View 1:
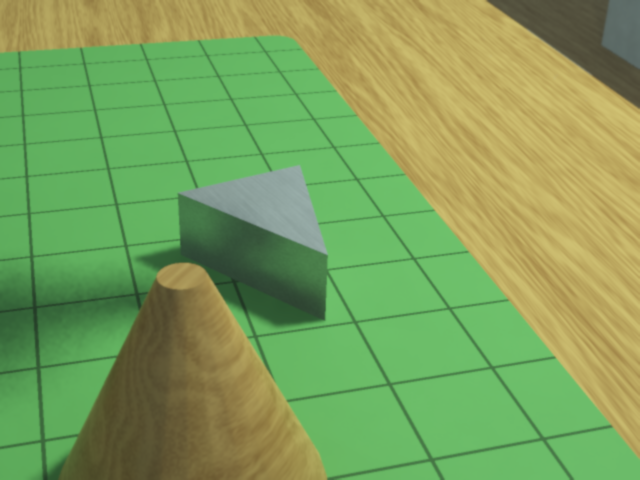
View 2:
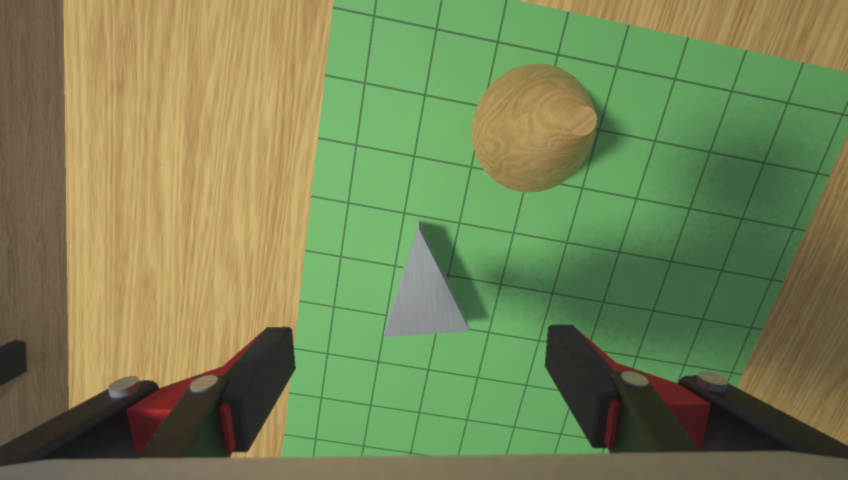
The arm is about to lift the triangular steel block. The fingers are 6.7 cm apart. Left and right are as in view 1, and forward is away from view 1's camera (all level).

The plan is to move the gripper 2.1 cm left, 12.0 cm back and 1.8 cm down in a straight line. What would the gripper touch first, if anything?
Nothing
